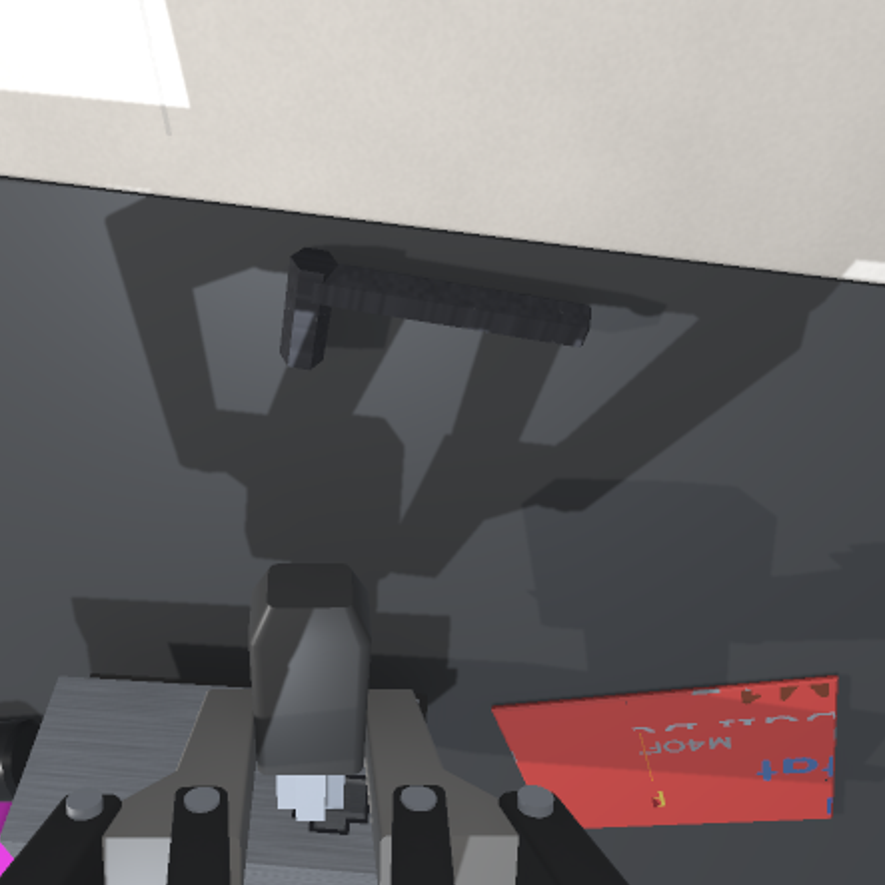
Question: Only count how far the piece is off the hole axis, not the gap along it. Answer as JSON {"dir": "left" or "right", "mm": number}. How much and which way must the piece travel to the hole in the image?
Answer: {"dir": "right", "mm": 3.8}
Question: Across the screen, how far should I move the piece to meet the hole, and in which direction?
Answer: 3.8 mm to the right
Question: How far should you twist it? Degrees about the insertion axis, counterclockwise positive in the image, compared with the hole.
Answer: -7
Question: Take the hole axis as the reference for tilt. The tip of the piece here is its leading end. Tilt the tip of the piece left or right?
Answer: Right
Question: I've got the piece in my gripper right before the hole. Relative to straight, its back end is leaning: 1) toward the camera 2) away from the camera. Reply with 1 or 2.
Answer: 2
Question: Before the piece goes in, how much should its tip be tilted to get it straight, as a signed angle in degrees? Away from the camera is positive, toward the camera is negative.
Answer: +7°
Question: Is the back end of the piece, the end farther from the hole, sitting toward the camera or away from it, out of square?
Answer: Away from it
